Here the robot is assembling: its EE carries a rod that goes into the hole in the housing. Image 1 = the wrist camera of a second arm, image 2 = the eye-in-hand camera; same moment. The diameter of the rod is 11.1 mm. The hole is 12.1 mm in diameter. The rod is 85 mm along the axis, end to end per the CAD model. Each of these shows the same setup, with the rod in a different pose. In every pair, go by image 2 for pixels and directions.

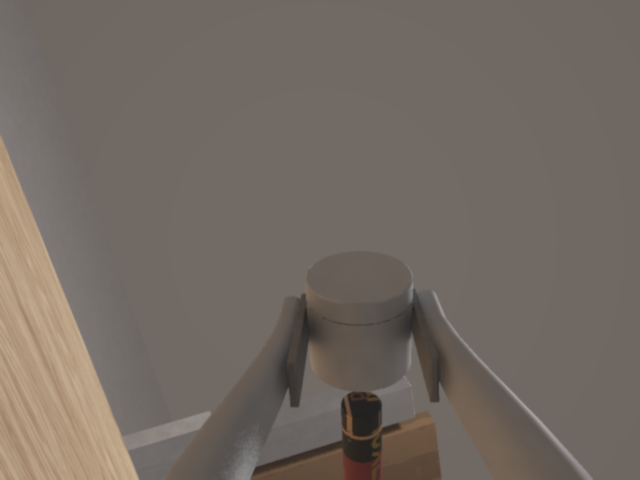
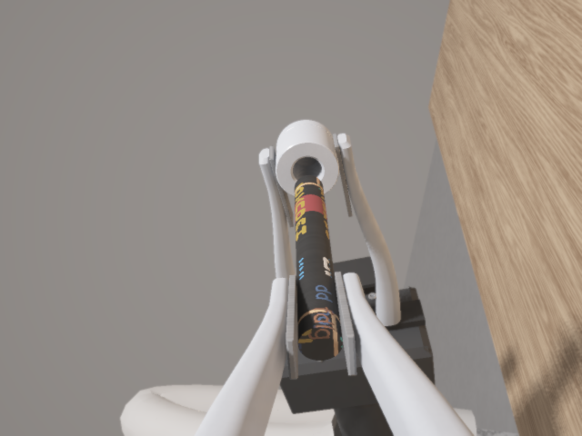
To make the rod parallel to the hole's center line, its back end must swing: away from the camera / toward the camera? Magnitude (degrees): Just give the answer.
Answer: 0°

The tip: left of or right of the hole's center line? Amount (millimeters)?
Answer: 0.0 mm
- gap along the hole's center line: 15.0 mm

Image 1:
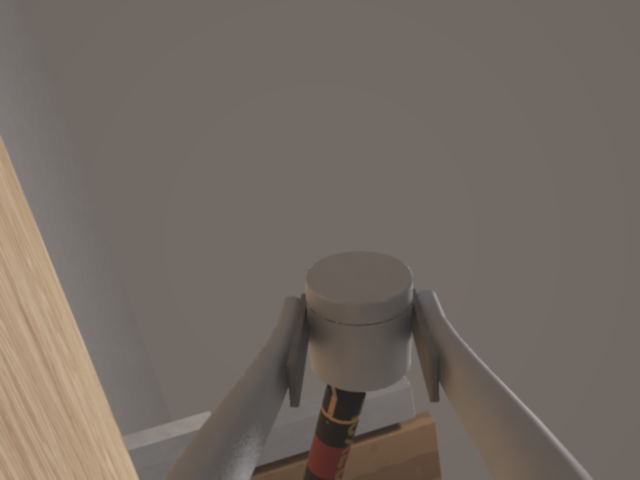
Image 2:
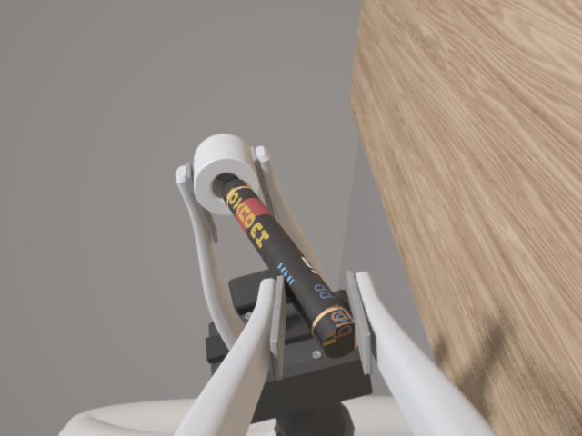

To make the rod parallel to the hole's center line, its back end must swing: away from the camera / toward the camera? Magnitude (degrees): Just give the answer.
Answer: toward, 1°

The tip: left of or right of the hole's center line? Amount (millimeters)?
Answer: right, 3.3 mm
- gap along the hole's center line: 12.7 mm
